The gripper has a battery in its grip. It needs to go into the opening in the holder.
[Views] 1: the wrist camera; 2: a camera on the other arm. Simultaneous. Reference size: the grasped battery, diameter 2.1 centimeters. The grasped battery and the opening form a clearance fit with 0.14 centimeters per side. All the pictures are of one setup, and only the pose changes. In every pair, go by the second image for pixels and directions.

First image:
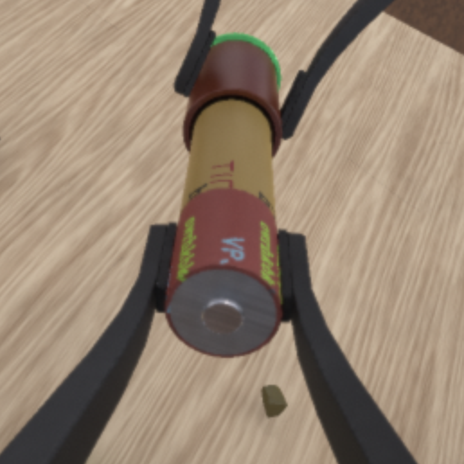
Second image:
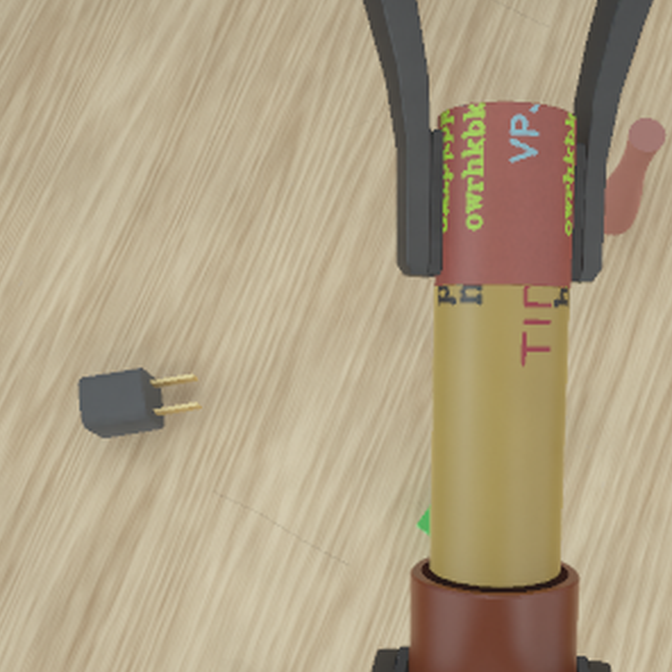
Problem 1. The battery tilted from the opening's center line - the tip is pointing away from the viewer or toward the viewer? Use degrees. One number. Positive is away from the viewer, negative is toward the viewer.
0

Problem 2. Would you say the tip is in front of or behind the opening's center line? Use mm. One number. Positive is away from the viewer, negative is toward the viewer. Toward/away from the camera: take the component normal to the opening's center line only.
0

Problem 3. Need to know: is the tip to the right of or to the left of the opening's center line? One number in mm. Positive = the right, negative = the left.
0

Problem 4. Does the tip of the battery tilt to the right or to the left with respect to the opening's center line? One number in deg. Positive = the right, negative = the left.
0

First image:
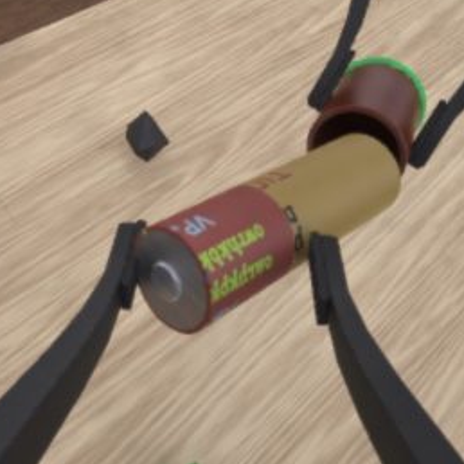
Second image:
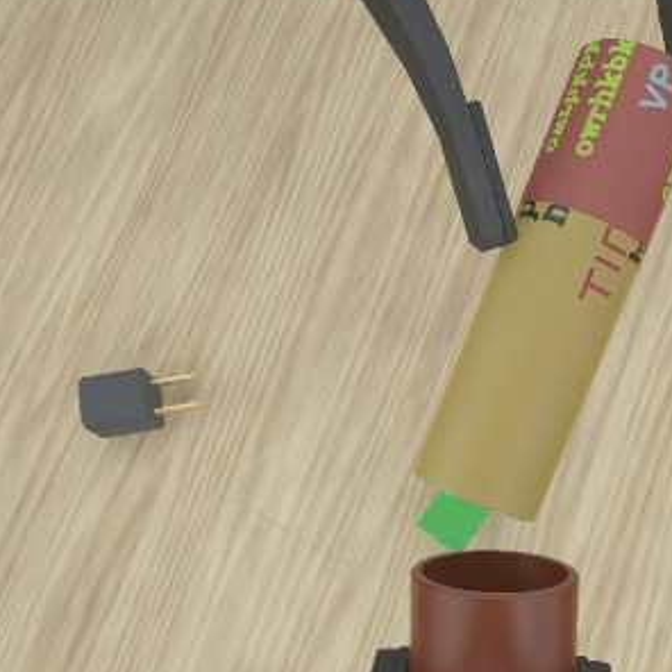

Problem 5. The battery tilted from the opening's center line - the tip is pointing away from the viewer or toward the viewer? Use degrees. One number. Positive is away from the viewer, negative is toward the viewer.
-5

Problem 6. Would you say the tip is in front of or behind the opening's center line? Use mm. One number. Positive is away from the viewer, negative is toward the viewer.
-2

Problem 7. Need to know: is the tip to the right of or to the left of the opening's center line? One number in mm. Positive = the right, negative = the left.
-4

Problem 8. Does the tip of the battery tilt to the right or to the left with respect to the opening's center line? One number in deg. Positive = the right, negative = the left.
-21
